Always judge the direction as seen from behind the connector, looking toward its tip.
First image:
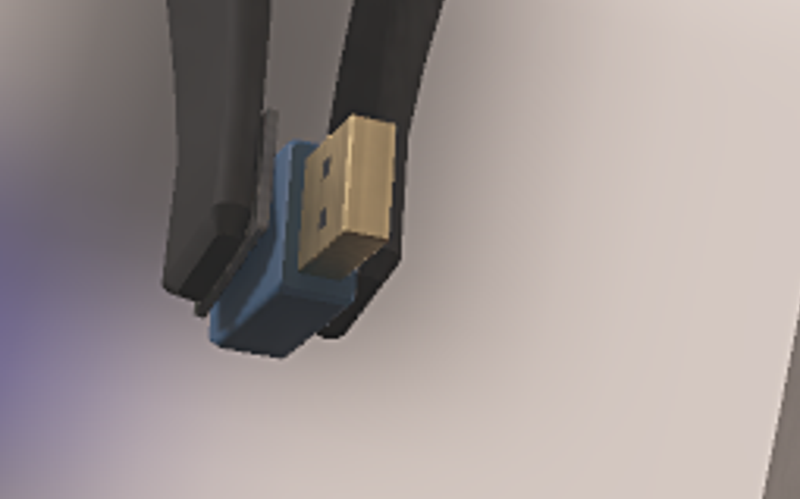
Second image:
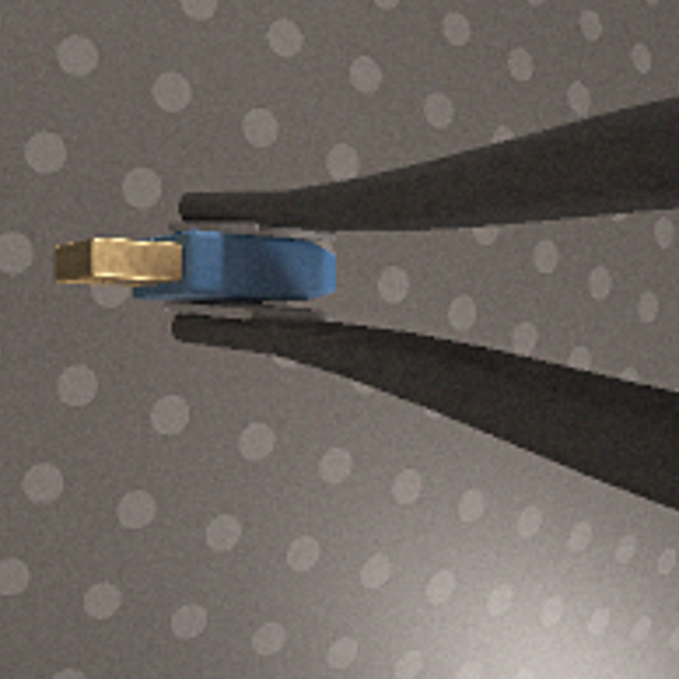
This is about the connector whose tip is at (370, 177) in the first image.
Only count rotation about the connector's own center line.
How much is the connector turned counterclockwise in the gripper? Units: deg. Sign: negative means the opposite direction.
-6
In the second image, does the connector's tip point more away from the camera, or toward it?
toward
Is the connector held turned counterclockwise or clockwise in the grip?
clockwise
